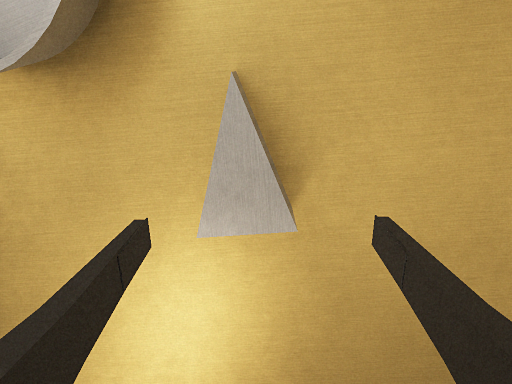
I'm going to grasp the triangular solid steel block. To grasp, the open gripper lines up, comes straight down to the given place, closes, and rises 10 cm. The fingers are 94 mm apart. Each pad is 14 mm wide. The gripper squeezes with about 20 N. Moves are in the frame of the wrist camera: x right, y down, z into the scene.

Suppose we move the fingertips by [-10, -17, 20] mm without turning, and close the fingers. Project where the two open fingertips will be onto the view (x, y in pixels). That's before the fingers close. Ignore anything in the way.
[141, 192] and [337, 189]

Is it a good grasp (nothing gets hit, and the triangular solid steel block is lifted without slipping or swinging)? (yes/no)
no

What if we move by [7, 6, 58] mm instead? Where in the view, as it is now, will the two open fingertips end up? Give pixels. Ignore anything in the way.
[191, 230] and [350, 229]

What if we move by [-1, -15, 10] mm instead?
[154, 197] and [363, 194]

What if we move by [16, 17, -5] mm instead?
[185, 276] and [417, 273]

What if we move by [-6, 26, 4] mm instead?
[138, 291] and [355, 289]

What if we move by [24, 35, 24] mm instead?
[213, 297] and [404, 296]

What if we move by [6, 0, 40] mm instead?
[184, 223] and [359, 221]

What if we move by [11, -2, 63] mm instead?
[199, 217] and [354, 215]

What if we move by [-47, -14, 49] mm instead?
[93, 197] and [259, 195]
